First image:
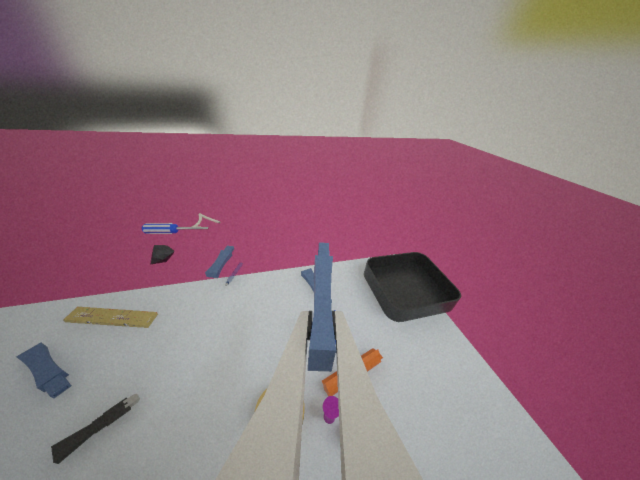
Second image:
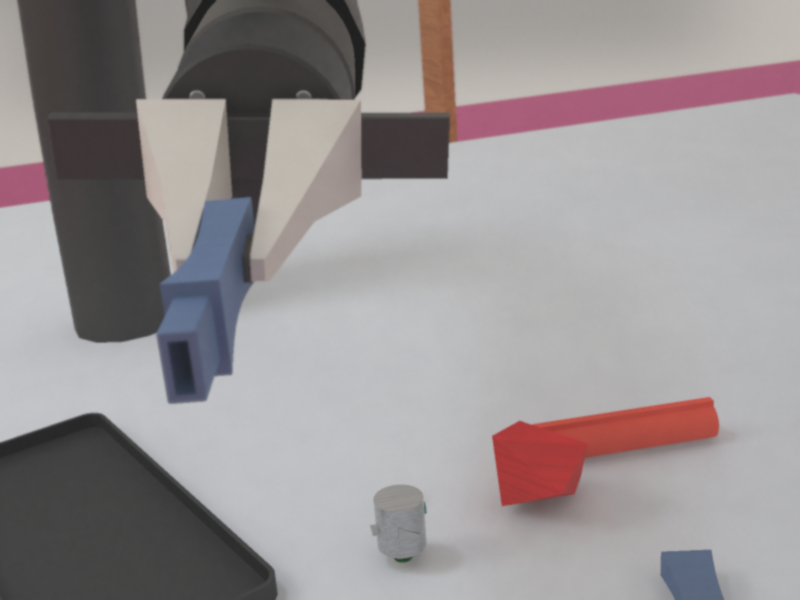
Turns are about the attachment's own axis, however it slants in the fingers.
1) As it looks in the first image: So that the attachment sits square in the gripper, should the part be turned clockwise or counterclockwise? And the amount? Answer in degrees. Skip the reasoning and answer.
Counterclockwise, 4 degrees
